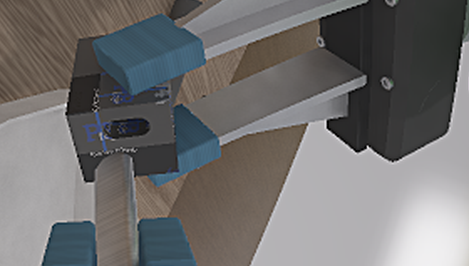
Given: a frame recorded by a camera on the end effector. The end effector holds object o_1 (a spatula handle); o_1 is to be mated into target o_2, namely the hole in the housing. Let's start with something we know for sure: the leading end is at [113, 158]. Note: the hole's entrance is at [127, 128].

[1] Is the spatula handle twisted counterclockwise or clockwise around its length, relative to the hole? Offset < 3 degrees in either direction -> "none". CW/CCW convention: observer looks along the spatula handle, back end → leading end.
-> Counterclockwise
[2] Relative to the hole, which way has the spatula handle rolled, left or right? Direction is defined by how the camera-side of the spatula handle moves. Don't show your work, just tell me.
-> Left
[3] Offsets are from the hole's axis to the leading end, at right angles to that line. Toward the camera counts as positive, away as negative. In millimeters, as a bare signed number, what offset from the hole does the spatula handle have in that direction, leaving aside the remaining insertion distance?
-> -3
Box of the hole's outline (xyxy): [104, 117, 150, 138]
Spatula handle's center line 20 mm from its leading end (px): [115, 205]
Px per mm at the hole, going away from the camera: 2.9
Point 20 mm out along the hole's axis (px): [126, 172]
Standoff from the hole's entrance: 10 mm
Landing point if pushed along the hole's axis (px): [113, 136]
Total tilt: 4.0 degrees
